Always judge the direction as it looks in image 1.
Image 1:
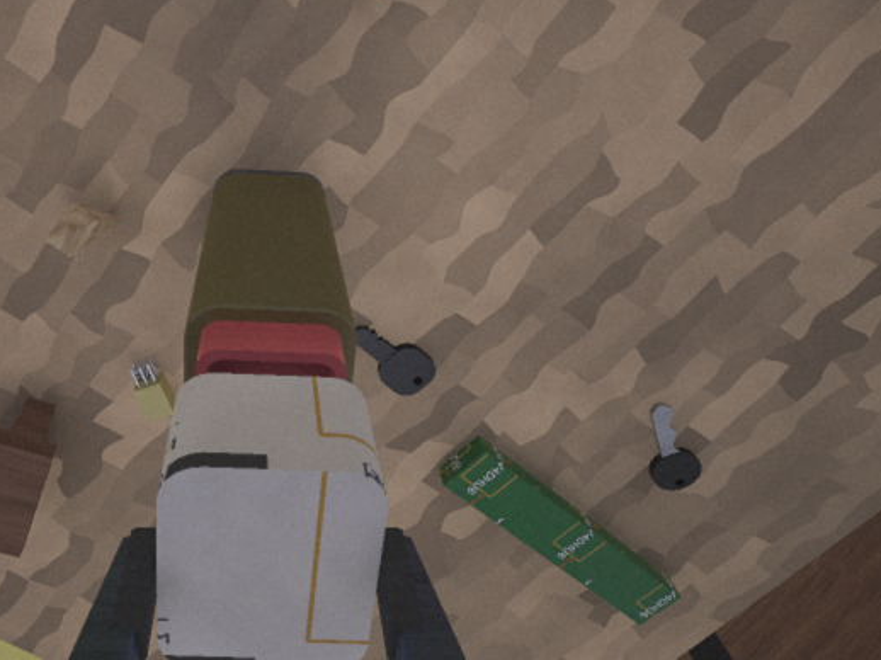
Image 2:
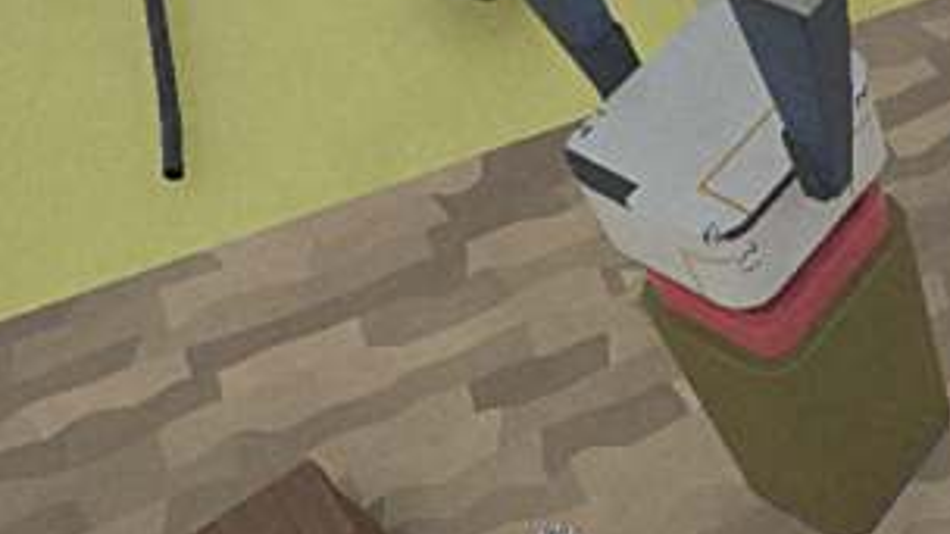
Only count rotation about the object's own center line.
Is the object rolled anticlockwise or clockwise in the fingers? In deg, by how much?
clockwise, 3 deg

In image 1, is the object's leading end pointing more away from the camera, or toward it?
away
